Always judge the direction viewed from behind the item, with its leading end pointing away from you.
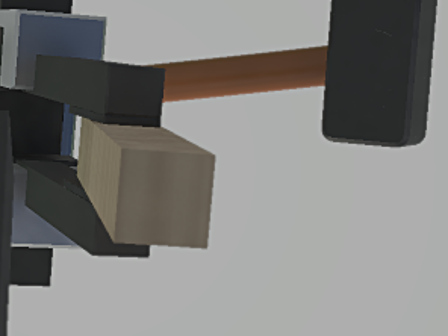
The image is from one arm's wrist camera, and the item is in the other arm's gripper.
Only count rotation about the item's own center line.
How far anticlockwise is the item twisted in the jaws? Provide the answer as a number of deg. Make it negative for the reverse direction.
0
